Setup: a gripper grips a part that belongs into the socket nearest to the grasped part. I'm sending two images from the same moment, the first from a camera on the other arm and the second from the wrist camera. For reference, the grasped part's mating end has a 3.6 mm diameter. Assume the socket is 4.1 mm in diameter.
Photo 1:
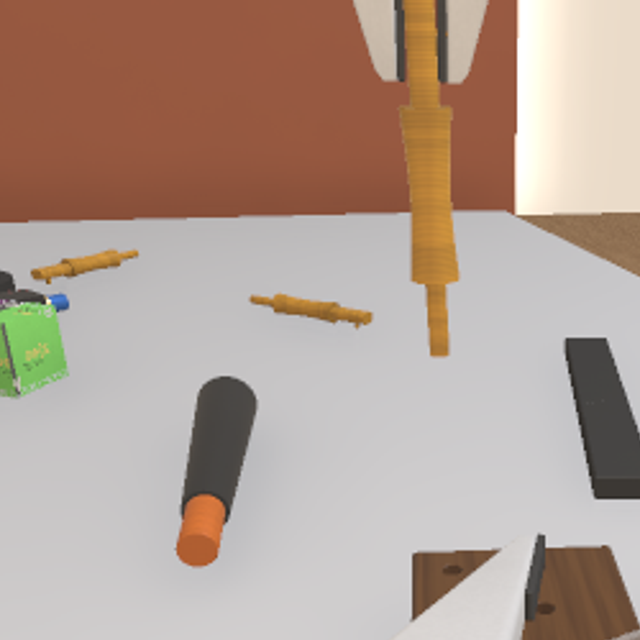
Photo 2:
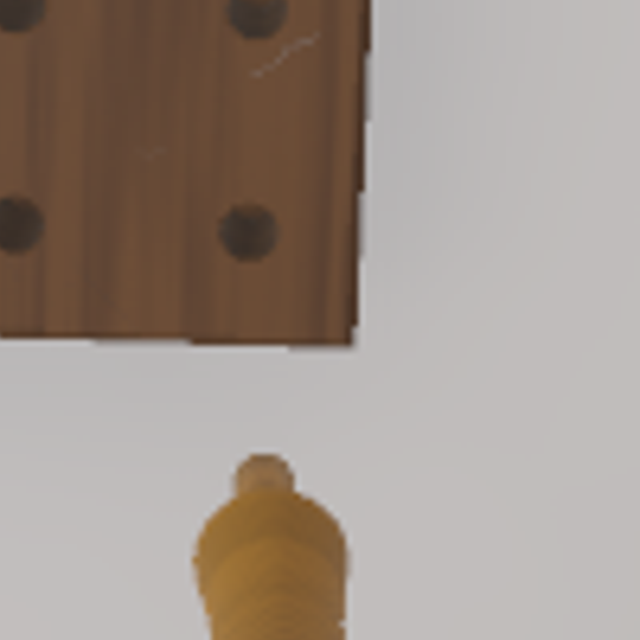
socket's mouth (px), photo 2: (249, 232)
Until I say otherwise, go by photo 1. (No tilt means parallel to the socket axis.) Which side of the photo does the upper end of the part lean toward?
The left.
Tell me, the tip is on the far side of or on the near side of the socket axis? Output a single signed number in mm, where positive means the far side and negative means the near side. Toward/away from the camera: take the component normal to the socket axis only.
4.3
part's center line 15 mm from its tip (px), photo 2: (271, 569)
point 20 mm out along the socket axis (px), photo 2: (246, 307)
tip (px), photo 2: (263, 480)
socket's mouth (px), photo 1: (452, 569)
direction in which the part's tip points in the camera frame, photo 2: [-0.01, -0.39, 0.92]
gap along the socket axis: 43.0 mm
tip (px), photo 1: (439, 354)
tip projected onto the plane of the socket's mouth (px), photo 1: (444, 559)
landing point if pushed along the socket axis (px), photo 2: (267, 293)
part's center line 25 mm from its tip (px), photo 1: (431, 214)
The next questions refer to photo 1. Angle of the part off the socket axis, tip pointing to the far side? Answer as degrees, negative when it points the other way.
-1
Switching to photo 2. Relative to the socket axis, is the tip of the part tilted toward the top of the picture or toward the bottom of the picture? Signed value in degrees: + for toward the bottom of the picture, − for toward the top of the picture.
-1
